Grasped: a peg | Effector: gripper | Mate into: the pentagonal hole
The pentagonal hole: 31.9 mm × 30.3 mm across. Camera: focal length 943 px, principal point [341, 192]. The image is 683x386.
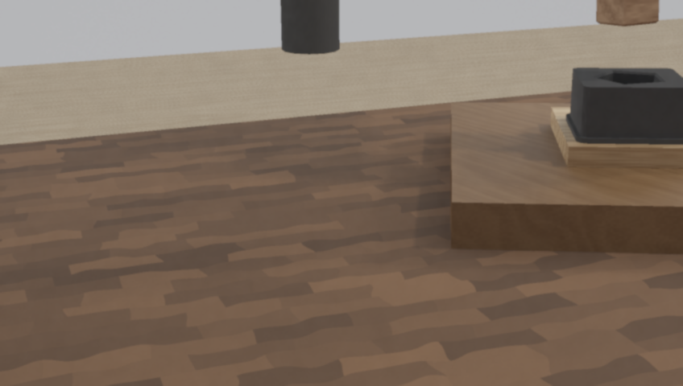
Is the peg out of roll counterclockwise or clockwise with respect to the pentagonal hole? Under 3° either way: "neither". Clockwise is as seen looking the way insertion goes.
neither
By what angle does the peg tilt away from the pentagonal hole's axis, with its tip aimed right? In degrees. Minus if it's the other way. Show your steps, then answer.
Tip at [628, 22]
10 mm back along its center line: [628, 0]
If it were straight, that would be at [630, 0]
The difference has a component of 1.2 px left
At about 2.21 px/mm, that's 1.2 / 2.21 = 0.5 mm
Its tail end leans asin(0.5 / 10) = 3° that way, so its tip points right
So: 3
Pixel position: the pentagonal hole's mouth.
[629, 77]
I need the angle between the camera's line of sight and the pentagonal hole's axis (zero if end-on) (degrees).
79°
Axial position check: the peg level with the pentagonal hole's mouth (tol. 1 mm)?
No
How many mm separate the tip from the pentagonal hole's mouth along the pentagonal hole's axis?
26.5 mm
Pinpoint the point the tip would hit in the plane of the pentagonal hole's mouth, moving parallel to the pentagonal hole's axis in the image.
[624, 77]
